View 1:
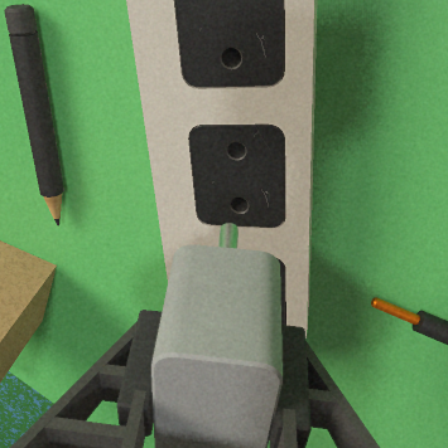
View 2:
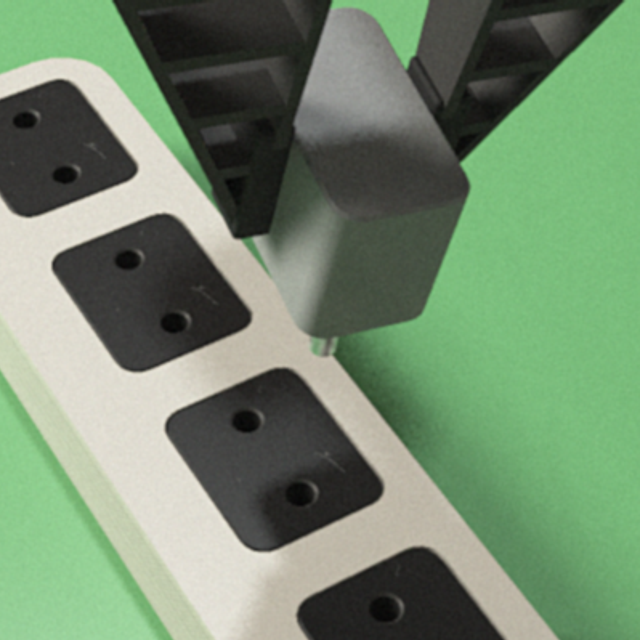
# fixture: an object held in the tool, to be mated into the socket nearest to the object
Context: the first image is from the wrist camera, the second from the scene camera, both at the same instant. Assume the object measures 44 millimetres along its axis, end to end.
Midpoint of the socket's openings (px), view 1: (237, 179)
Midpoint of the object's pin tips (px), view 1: (226, 257)
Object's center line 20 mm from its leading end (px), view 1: (220, 321)
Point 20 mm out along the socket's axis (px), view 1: (226, 212)
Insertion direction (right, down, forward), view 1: [0.25, -0.51, 0.82]
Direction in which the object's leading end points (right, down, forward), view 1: [0.13, -0.62, 0.77]
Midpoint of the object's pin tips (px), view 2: (298, 302)
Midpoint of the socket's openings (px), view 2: (273, 456)
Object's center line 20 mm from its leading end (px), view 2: (322, 220)
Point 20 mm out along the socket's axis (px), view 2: (274, 384)
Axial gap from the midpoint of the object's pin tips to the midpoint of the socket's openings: 39 mm
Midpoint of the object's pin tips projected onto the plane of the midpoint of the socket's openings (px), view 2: (293, 452)
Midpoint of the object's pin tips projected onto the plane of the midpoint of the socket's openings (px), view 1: (249, 182)
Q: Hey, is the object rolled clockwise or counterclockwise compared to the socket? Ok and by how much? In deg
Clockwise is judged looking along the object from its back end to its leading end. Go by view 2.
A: 8° clockwise
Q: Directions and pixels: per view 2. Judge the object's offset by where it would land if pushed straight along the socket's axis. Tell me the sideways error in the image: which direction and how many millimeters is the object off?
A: Right, 4 mm
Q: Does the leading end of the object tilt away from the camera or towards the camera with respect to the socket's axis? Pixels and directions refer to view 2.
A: Away
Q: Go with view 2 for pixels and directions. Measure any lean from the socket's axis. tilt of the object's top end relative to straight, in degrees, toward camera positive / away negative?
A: +3°
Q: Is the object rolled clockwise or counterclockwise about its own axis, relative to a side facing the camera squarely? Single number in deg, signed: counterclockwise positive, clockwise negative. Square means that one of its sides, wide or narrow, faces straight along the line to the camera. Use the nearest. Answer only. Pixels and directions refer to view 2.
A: 35
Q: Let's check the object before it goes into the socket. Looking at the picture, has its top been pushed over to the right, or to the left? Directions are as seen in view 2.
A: Right
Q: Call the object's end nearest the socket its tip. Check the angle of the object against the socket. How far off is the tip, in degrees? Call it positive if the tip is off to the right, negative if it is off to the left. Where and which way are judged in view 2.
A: -9°
